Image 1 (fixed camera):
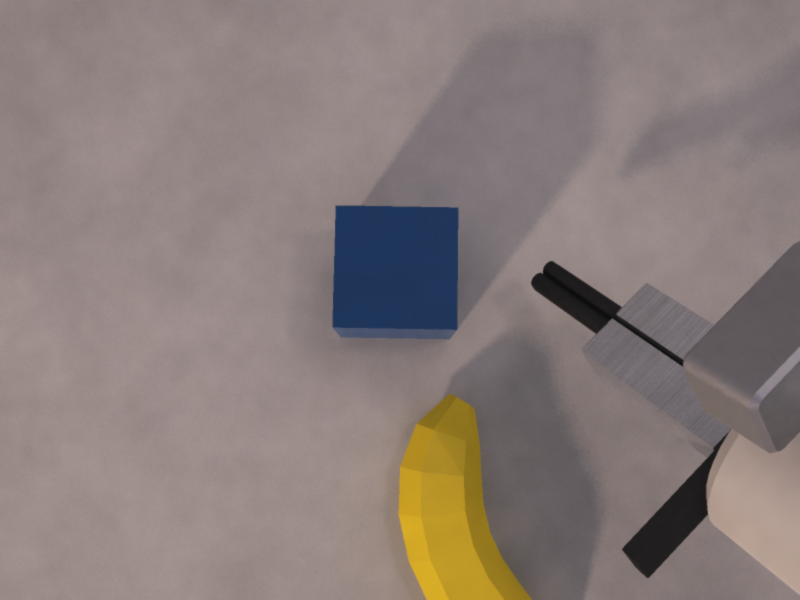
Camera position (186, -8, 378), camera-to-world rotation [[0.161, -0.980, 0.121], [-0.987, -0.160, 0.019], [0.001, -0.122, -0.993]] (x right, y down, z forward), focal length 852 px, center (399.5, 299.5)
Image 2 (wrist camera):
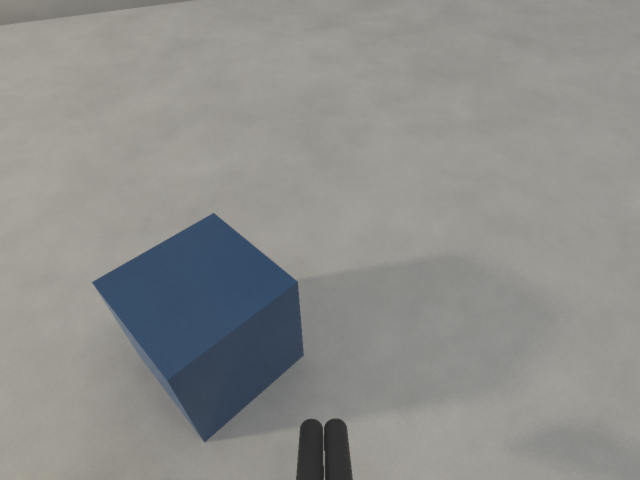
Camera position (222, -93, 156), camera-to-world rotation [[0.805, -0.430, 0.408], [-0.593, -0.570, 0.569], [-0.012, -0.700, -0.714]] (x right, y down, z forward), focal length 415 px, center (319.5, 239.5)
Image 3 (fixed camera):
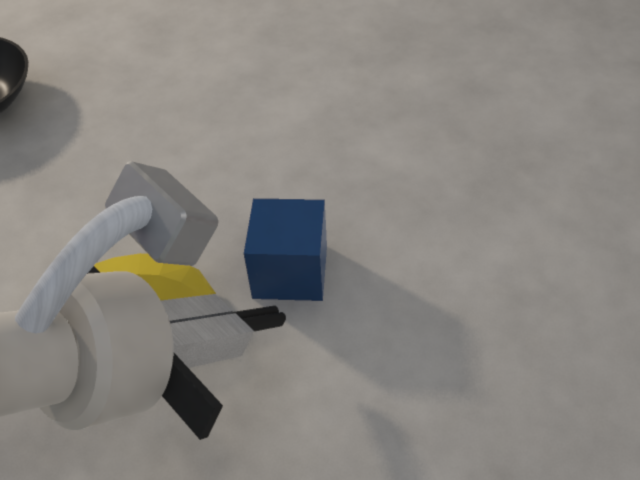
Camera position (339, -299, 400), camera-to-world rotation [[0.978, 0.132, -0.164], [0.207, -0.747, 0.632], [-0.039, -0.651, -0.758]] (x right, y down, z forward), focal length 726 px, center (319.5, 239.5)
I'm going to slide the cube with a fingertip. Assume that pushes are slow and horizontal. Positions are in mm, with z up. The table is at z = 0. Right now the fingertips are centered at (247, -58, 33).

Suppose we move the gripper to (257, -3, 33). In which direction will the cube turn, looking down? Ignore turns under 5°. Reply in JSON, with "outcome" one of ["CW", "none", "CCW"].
{"outcome": "CCW"}
